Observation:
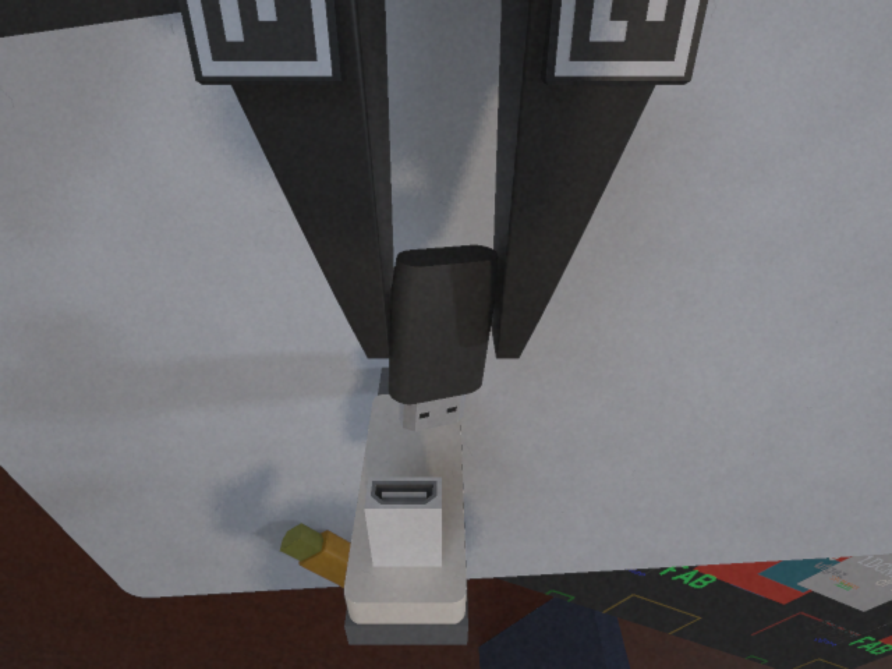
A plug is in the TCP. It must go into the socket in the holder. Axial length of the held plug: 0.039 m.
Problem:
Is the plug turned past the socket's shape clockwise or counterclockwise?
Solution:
counterclockwise

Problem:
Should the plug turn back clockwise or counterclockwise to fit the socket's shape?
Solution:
clockwise

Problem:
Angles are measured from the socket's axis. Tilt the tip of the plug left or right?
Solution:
Right

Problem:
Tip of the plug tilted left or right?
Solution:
Left

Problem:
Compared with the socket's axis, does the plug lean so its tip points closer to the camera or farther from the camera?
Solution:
closer

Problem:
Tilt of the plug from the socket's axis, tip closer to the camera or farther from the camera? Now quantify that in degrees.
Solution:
closer, 5°

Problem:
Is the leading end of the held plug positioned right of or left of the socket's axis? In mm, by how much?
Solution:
right, 7.4 mm

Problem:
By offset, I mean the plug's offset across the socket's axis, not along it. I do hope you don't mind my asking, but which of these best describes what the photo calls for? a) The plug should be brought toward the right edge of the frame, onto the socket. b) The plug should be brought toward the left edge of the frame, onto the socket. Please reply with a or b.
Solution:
b

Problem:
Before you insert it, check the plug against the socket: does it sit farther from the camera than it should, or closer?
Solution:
Closer

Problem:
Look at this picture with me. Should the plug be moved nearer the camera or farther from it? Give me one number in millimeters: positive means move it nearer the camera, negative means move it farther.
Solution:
-2.1 mm
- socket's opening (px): (404, 492)
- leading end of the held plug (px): (432, 420)
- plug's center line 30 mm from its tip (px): (444, 299)
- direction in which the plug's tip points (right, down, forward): [-0.08, 0.84, 0.54]
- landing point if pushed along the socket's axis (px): (434, 497)
